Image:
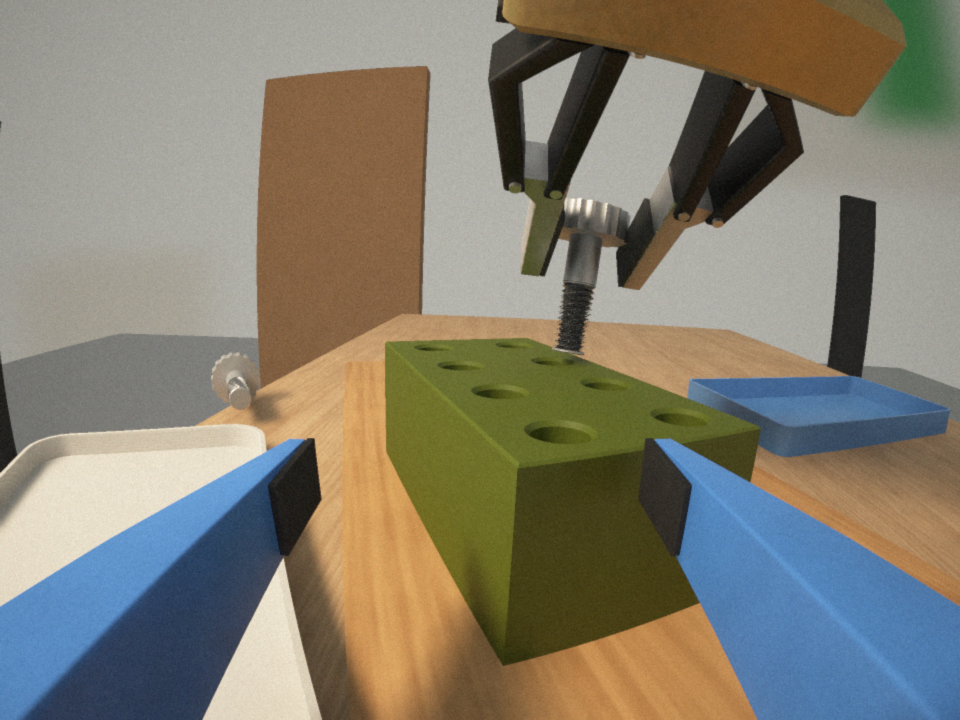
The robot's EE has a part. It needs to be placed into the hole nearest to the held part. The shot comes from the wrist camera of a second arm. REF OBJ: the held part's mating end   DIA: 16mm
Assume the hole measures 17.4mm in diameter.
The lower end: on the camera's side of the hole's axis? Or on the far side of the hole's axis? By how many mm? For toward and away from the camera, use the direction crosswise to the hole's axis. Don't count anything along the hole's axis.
Can't tell exactly from this view: somewhere between 1 mm to the camera's side and 9 mm to the far side. I'd look again from closer, or from another side.
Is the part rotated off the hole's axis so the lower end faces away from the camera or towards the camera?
Towards
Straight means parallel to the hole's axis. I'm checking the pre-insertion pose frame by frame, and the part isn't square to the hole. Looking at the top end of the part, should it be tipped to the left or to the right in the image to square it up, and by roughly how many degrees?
To the left, about 6°
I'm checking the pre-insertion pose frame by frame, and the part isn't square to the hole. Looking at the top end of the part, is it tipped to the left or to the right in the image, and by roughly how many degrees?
To the right, about 6°
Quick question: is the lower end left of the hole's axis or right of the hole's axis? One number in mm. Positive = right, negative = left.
7
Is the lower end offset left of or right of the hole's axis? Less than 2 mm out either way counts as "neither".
Right
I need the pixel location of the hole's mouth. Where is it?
x=552, y=361
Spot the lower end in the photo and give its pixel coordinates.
x=568, y=352
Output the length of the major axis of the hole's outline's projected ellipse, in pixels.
37 px
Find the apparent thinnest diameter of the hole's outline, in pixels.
7 px
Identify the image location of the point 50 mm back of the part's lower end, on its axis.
x=585, y=247
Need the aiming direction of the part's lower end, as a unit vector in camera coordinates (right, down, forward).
[-0.16, 0.98, 0.07]
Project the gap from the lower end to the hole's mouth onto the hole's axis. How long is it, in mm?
4 mm
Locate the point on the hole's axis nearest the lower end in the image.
x=553, y=352
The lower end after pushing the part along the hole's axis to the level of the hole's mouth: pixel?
x=567, y=361
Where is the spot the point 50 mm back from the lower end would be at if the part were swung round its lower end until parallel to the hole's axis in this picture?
x=573, y=244
